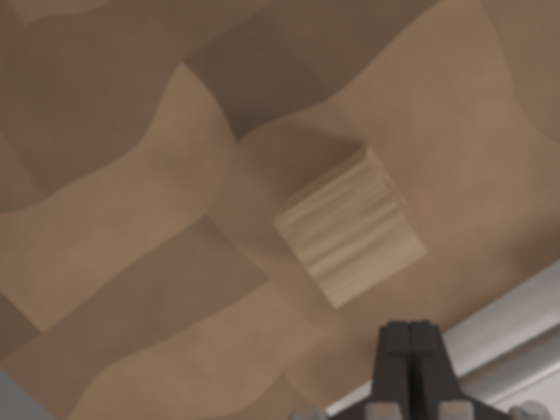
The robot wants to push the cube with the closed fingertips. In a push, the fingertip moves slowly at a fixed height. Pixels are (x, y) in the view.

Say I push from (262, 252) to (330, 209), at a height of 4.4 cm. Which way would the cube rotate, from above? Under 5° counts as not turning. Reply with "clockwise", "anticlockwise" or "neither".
clockwise
